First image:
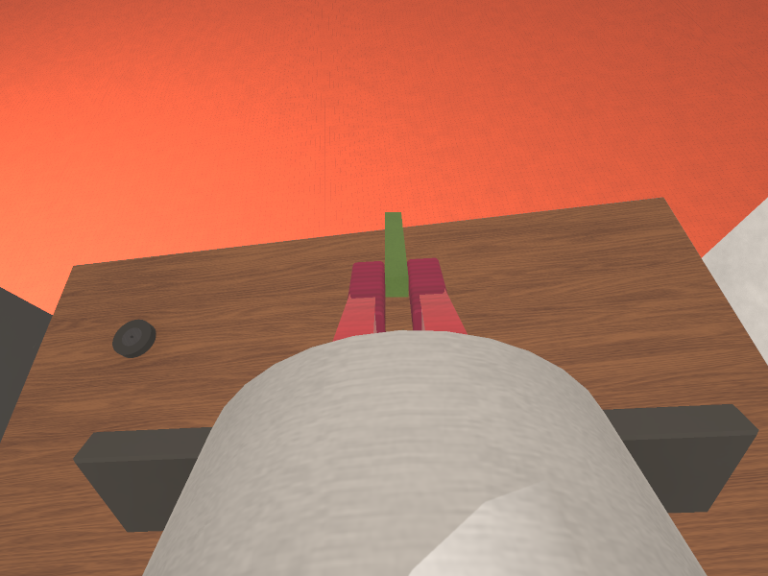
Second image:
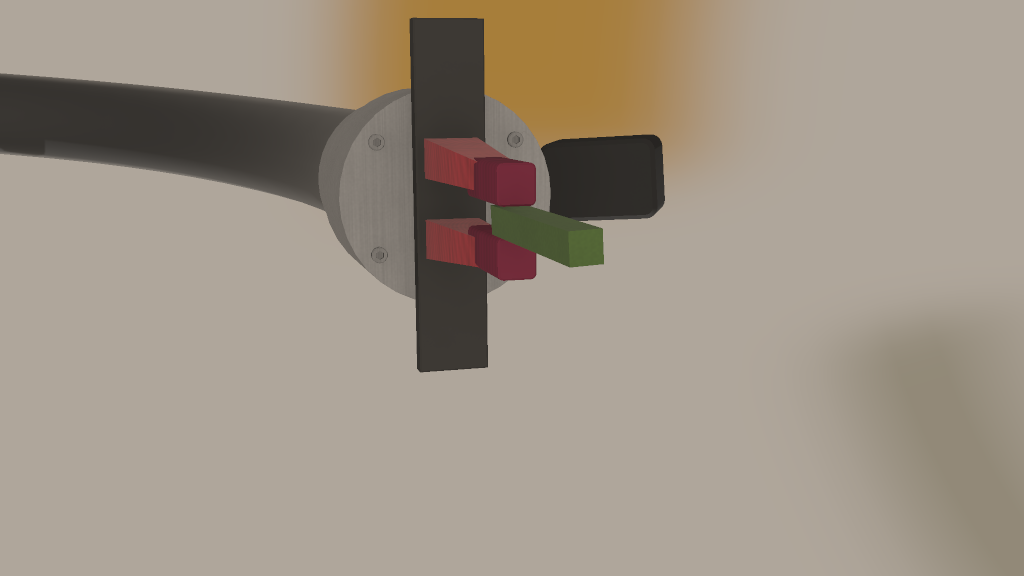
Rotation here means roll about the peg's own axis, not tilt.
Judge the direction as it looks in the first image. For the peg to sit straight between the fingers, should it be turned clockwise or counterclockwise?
Counterclockwise
